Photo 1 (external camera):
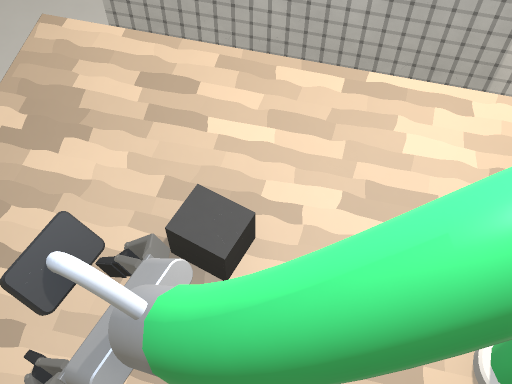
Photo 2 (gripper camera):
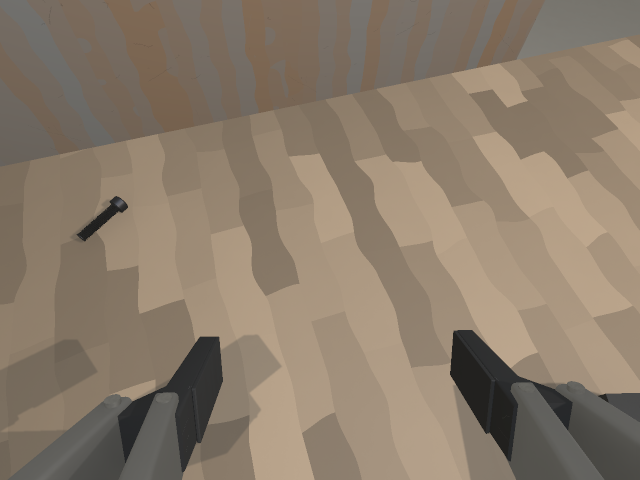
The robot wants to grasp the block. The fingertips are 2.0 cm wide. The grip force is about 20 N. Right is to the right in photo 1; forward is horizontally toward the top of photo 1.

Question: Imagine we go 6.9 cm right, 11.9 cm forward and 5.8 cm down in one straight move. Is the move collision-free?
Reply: No.
